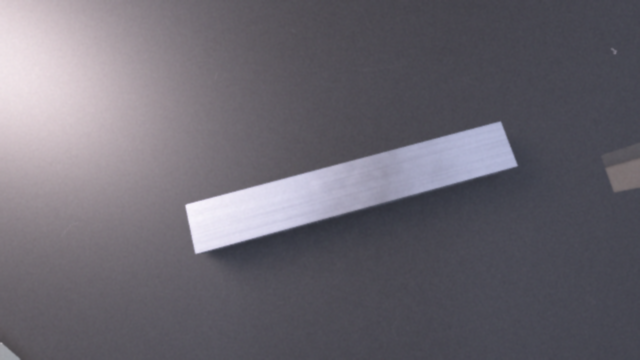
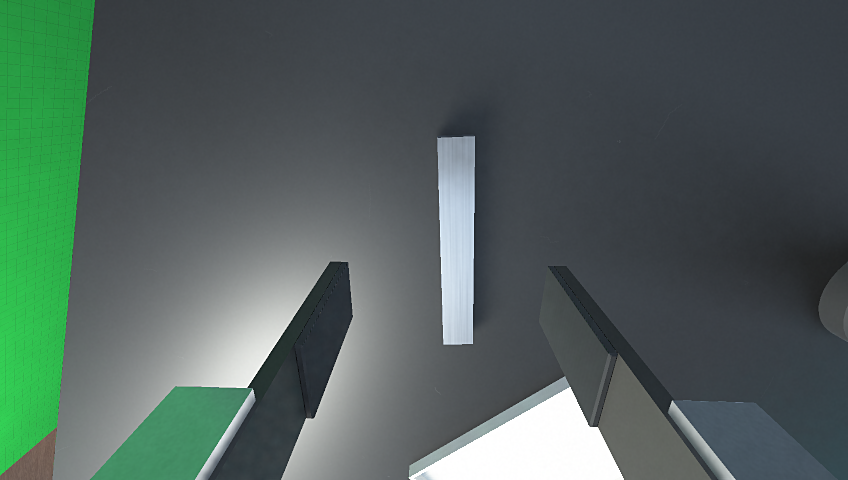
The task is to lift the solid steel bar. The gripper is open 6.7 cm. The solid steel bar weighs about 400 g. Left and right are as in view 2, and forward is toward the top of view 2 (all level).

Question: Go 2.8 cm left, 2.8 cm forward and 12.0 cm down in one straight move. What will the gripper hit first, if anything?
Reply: The solid steel bar
